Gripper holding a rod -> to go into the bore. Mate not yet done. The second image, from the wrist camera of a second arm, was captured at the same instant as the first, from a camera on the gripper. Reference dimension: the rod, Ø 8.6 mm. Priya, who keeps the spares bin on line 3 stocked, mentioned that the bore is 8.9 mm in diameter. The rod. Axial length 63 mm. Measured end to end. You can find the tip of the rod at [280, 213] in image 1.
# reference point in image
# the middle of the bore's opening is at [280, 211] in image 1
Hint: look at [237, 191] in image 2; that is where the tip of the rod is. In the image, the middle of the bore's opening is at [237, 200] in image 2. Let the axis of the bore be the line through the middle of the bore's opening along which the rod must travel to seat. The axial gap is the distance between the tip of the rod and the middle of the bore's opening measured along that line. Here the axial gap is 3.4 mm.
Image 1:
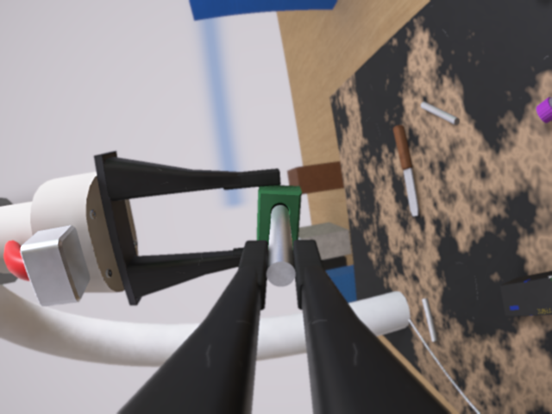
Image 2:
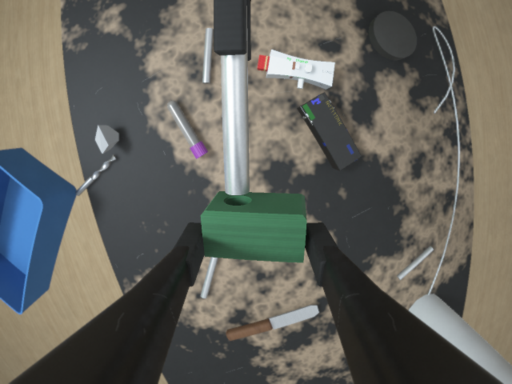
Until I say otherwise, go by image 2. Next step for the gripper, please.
It's lined up and straight, so slide it straight in.
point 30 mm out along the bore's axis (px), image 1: [280, 232]
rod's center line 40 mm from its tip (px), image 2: [234, 73]
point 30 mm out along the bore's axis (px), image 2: [235, 114]
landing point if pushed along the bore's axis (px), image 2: [237, 200]
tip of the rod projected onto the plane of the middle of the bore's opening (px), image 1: [280, 211]
